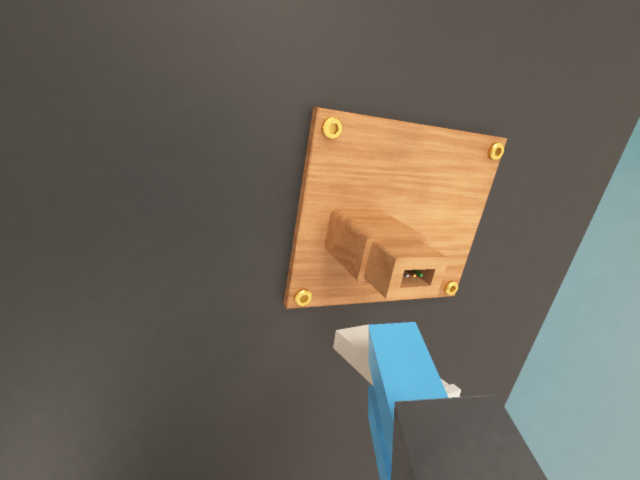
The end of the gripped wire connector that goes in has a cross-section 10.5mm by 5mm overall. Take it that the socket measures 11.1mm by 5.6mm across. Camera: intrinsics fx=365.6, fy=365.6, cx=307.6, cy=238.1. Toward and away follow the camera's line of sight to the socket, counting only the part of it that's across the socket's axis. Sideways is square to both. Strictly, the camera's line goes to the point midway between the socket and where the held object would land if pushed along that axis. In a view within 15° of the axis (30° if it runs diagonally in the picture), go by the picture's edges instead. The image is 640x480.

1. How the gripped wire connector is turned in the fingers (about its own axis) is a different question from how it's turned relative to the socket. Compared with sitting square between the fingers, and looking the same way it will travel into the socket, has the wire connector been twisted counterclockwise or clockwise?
clockwise
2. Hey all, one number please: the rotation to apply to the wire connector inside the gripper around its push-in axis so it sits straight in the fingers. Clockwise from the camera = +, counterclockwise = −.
-15°
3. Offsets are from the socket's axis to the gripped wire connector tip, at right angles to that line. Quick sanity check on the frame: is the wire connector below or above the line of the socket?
Below
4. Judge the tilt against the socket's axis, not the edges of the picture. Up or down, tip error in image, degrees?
Down 9°
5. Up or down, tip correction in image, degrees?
Up 9°
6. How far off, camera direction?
9.4 mm too close to the camera.
